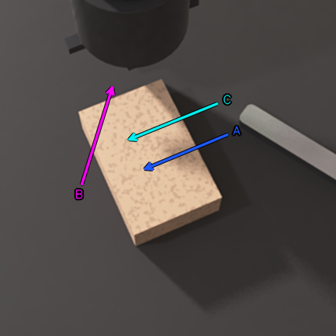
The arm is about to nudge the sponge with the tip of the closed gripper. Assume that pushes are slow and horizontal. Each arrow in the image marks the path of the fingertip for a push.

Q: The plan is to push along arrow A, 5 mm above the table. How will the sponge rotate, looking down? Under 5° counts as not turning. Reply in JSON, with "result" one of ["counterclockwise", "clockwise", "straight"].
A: {"result": "straight"}
